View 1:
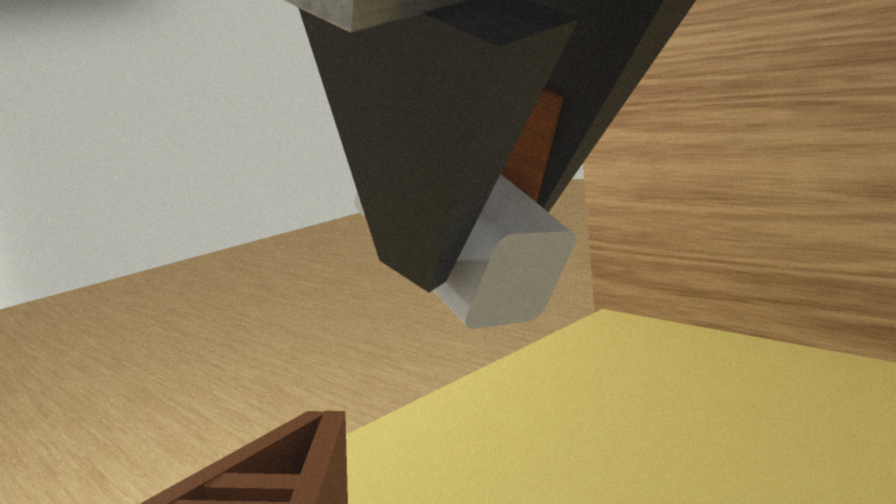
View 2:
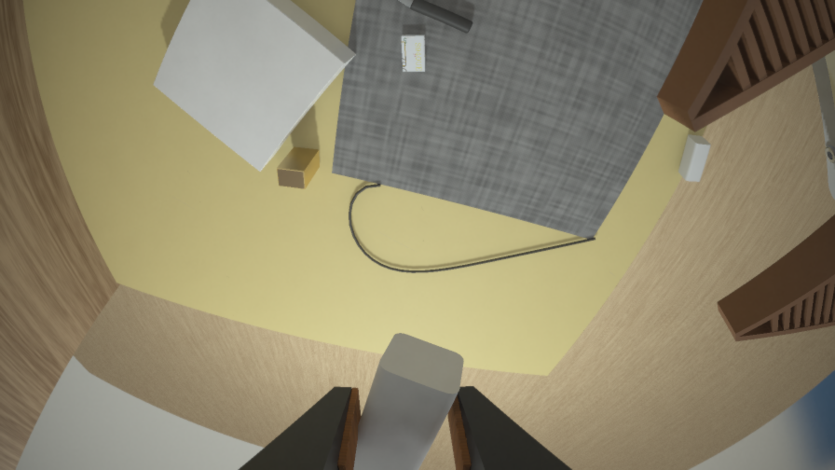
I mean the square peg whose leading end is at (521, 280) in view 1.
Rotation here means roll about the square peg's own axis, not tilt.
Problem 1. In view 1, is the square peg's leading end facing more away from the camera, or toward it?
toward

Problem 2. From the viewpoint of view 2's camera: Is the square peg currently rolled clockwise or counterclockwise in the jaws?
clockwise

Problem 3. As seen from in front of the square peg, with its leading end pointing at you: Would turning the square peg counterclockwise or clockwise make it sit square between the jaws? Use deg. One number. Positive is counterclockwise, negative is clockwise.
13

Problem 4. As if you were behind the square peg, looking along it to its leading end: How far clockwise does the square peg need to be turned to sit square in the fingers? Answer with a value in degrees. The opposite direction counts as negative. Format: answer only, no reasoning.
13
